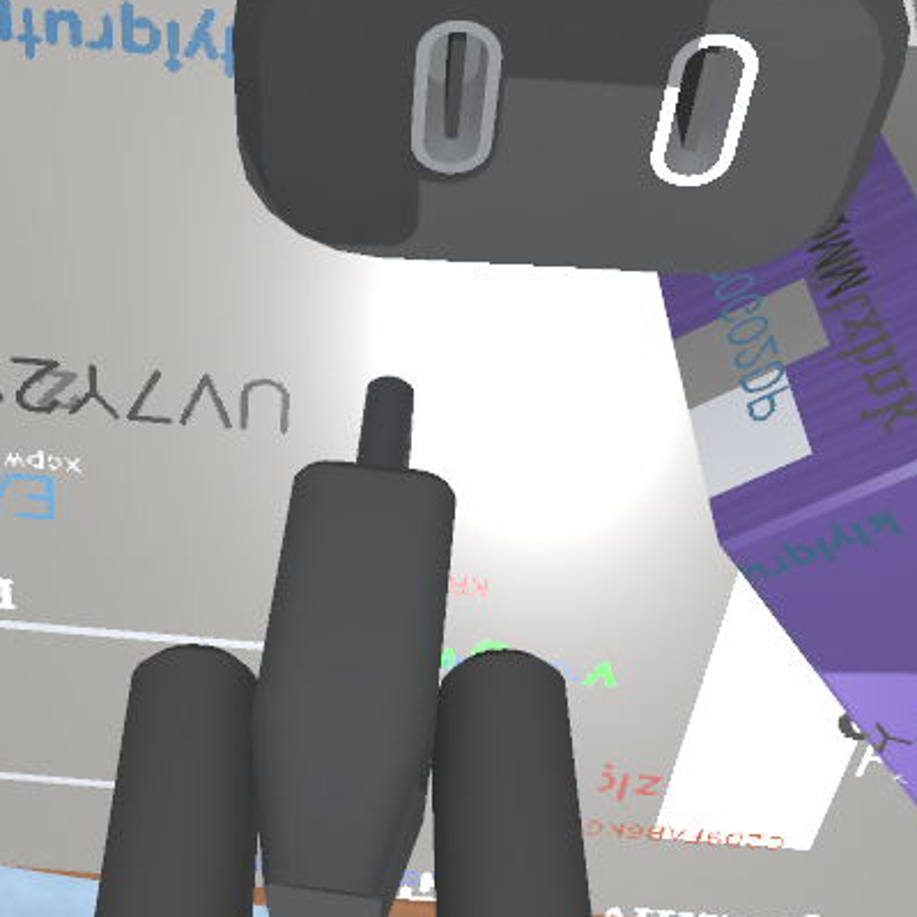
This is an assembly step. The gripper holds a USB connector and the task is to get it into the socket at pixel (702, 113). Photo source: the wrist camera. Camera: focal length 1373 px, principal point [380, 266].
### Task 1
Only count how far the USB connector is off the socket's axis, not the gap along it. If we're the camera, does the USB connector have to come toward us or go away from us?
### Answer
toward us
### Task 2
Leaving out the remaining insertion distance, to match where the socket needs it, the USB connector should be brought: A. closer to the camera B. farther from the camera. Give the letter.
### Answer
A
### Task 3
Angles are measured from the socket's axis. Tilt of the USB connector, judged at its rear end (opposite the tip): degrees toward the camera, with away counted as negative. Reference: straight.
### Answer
-6°
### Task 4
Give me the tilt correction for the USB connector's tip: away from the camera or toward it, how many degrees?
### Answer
Away from the camera, 6°
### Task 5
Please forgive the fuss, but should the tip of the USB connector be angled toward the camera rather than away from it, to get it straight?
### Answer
No
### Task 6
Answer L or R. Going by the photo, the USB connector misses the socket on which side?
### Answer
L
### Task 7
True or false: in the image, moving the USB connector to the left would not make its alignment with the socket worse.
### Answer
False
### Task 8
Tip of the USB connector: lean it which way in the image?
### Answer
Left
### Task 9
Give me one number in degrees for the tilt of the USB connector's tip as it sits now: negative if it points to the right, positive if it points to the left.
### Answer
-5°
